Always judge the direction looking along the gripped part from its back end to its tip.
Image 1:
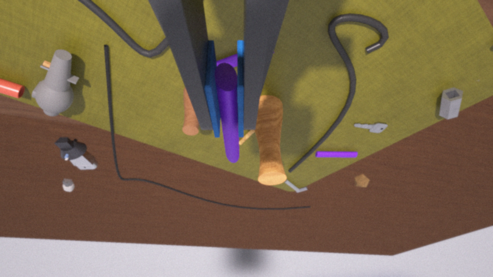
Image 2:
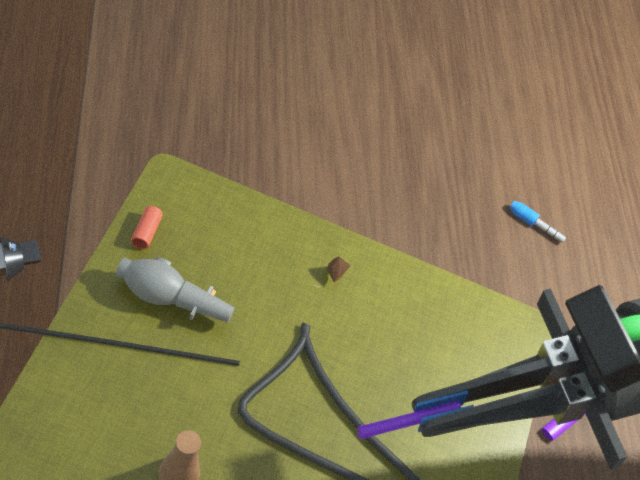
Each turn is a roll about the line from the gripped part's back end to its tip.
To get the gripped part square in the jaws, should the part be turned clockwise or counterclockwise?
clockwise
